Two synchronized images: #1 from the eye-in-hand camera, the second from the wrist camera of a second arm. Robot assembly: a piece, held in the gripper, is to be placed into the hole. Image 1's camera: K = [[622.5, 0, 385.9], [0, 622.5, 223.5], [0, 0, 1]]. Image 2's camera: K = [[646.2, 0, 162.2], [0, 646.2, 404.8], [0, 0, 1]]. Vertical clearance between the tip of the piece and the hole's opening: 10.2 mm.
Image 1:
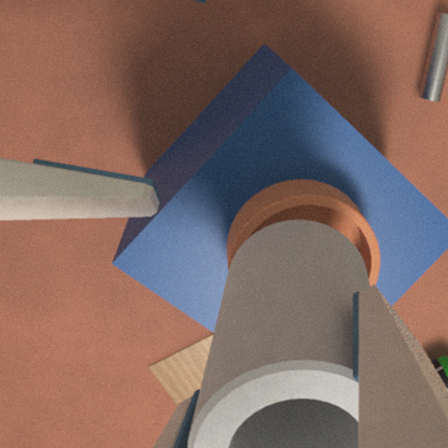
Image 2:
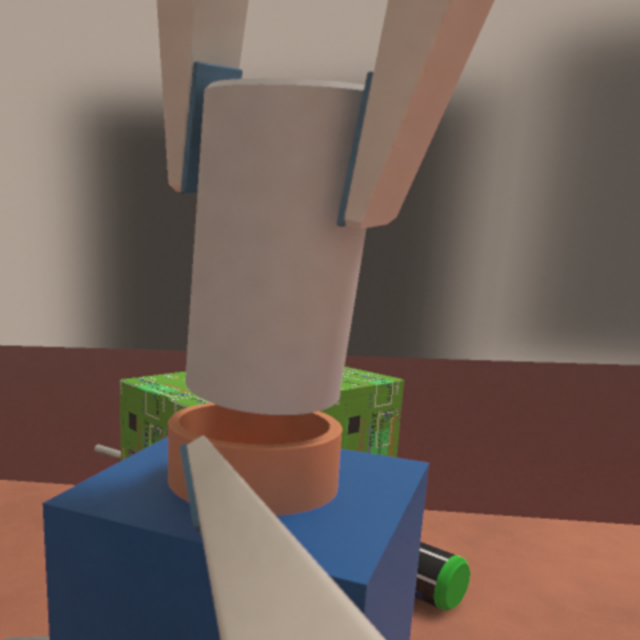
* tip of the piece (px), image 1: (298, 284)
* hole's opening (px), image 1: (306, 268)
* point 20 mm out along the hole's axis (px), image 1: (317, 298)
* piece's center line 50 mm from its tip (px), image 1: (298, 397)
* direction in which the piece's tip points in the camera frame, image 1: [-0.13, -0.36, 0.92]
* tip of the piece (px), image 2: (261, 386)
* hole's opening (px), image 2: (253, 421)
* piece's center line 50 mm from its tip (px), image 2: (285, 173)
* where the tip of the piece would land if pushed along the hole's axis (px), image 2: (259, 425)
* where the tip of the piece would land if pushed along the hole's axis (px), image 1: (294, 269)
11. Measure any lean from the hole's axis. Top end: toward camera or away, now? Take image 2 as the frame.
toward
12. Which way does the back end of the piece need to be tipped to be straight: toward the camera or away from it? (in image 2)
The back end needs to be tipped away from the camera.
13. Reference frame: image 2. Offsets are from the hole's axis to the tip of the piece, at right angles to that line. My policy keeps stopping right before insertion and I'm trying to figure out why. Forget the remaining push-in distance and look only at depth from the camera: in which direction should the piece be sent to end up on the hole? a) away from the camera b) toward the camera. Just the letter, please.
a
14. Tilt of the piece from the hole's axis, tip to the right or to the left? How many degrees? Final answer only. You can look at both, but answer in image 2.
left, 4°
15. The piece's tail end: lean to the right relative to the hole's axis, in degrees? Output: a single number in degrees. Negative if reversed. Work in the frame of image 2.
4
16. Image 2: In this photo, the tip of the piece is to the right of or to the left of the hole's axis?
right
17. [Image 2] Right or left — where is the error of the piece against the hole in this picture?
Right
